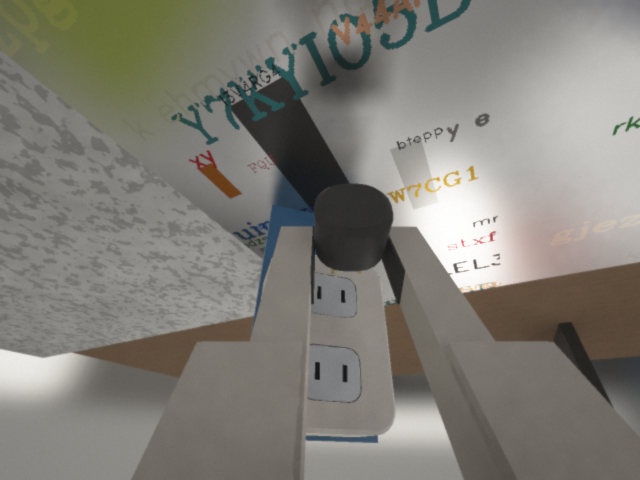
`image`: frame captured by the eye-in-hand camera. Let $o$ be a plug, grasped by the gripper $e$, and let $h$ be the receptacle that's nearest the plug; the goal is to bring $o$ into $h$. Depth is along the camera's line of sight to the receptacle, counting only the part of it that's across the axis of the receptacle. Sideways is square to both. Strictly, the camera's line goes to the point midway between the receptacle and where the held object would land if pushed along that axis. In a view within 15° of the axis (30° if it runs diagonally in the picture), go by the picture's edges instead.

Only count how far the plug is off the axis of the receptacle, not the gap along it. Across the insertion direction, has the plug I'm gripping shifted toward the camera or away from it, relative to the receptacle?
It has shifted away from the camera.
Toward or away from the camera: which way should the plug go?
Toward the camera
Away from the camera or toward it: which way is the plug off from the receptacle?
away
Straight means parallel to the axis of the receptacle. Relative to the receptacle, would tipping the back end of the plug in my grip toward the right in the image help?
Yes
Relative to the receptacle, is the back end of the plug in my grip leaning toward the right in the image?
No
